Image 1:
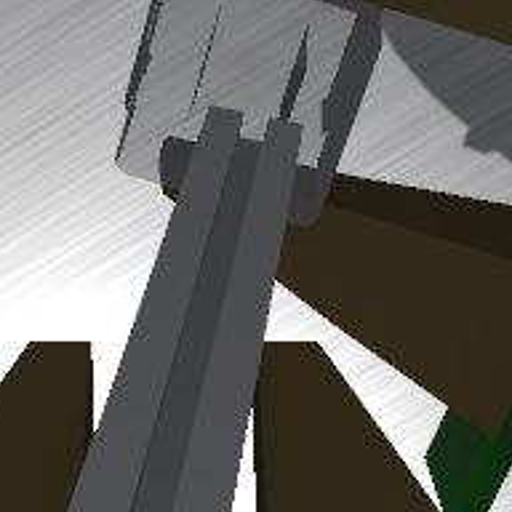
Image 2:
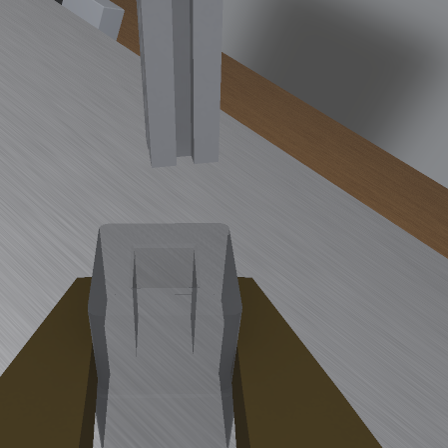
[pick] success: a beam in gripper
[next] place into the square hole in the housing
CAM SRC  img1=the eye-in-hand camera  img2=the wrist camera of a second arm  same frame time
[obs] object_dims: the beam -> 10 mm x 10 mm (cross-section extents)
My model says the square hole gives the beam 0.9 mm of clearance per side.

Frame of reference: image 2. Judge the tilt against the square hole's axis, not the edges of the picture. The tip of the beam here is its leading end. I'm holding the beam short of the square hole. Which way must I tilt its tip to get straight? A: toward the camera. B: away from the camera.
B
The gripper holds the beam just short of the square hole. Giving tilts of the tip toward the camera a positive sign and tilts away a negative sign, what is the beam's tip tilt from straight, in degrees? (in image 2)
+2°
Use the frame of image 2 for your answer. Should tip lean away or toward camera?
away
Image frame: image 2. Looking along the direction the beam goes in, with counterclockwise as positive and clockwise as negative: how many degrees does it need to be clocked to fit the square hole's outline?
-6°
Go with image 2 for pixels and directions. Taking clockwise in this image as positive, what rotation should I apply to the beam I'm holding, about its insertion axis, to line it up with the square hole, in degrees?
+6°
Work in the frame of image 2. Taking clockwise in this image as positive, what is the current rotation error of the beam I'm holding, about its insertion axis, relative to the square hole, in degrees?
-6°
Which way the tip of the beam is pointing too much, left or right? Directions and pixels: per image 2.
It points too much to the right.
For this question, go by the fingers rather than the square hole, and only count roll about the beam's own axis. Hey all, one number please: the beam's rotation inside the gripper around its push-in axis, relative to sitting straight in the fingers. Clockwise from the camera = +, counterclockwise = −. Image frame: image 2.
9°
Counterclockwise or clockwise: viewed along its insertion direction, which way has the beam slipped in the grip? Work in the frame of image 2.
It has slipped clockwise in the grip.
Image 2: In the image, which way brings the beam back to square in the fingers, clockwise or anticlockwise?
anticlockwise
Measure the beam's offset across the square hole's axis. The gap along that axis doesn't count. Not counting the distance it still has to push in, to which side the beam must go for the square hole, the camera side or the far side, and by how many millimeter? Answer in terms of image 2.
To the far side, 0.7 mm.
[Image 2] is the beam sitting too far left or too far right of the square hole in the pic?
too far right
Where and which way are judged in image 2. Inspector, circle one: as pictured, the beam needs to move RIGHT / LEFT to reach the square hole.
Left
